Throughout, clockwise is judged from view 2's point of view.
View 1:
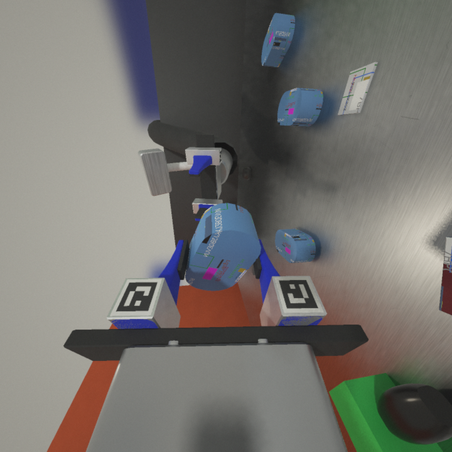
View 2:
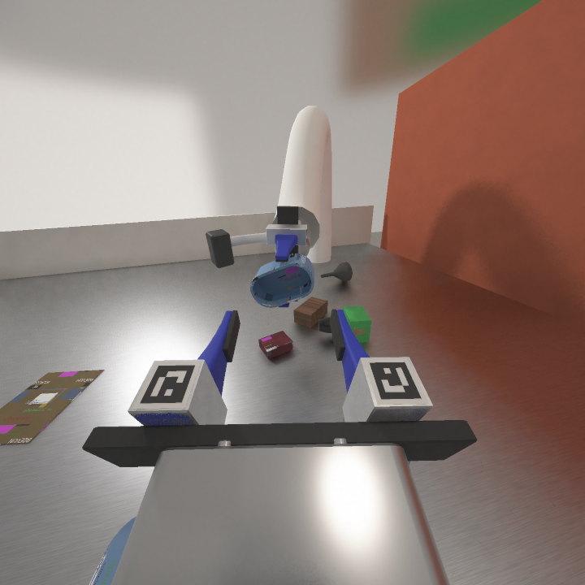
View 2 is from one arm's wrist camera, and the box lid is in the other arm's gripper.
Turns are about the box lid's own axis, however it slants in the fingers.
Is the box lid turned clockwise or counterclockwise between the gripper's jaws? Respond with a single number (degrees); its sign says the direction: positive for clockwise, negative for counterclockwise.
-24
